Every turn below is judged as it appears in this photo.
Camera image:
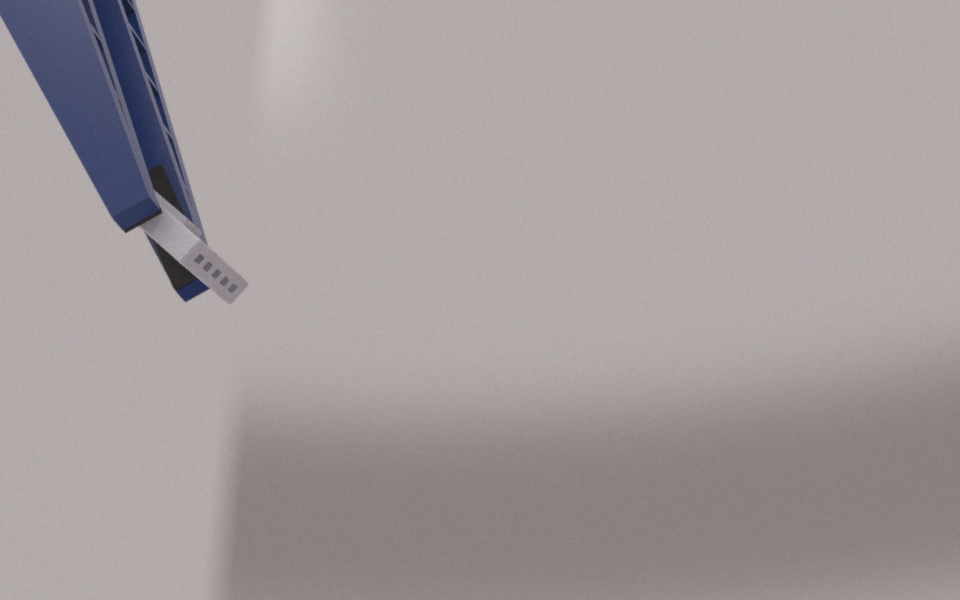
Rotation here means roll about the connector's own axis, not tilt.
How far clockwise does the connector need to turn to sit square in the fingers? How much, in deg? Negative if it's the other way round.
6.7
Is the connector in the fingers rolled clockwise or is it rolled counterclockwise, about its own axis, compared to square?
counterclockwise
